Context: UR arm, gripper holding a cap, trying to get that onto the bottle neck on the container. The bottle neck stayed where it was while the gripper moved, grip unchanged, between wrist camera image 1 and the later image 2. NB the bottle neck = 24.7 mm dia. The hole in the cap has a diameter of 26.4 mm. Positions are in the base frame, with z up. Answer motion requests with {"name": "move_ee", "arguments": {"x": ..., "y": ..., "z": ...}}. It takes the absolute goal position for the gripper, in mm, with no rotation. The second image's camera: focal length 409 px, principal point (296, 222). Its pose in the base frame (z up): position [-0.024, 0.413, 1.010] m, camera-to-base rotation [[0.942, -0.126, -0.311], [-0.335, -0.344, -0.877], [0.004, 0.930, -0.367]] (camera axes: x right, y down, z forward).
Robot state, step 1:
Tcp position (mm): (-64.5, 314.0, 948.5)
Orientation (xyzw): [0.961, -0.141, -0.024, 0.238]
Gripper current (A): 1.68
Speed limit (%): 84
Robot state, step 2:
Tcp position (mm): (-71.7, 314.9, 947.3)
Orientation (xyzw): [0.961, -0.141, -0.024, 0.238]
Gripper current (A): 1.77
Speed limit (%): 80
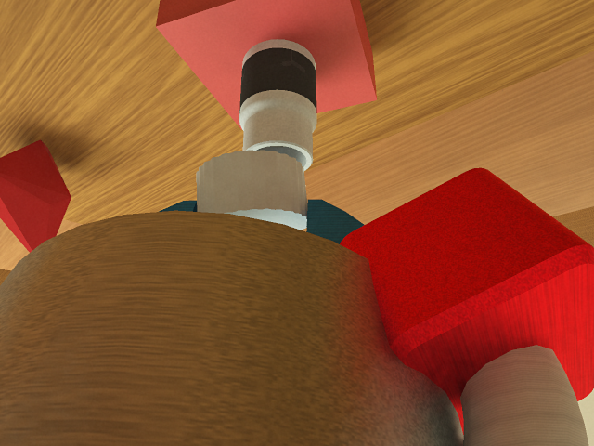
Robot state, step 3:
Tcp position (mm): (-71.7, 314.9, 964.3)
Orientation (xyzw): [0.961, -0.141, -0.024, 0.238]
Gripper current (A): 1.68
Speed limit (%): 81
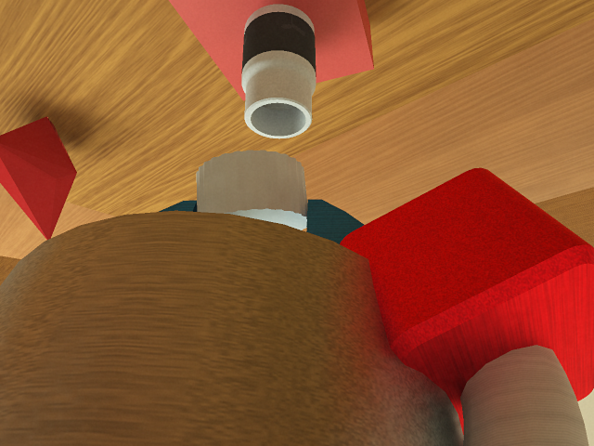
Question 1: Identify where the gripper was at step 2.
(-71.7, 314.9, 947.3)
